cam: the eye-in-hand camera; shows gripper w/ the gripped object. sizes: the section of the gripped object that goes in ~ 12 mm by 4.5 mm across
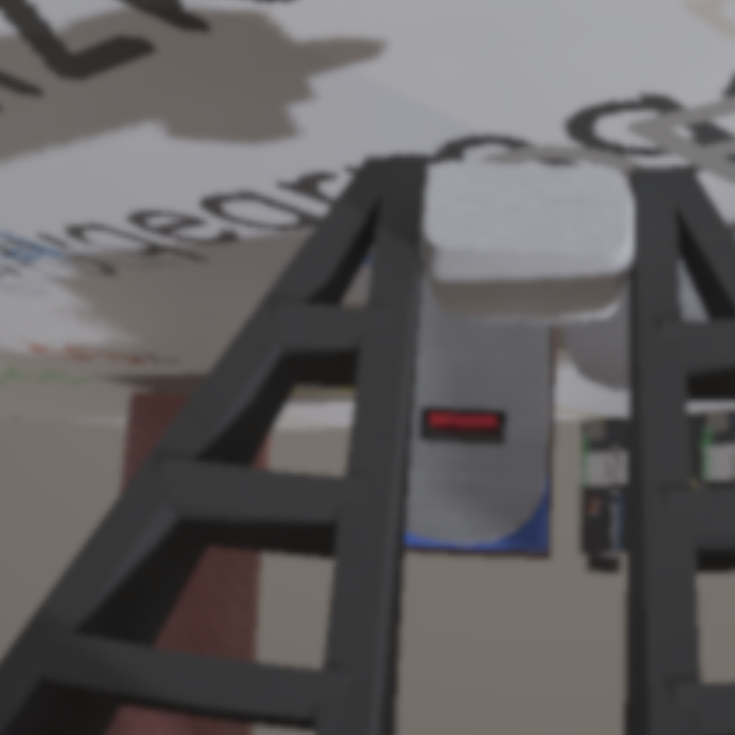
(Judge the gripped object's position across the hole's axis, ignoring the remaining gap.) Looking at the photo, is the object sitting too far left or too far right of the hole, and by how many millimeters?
Too far right, 9.4 mm
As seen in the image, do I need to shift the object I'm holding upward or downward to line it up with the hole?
downward
